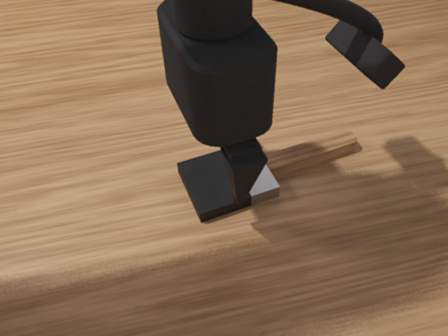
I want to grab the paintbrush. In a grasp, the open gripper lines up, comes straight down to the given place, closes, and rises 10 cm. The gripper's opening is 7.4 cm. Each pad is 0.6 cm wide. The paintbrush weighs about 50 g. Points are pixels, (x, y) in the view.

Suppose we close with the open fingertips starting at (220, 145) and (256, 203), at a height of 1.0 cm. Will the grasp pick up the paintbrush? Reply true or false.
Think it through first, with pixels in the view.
Way in: clear.
The fingers overlap it by 0.3 cm from their tips.
Width at the pads: 6.0 cm
Once gripped, the pads press on it head-on.
Weight: about 50 g
Center of mass: (255, 170), 1.8 cm horizontally from the middle of where it's gripped
The pads can hold that.
Answer: true
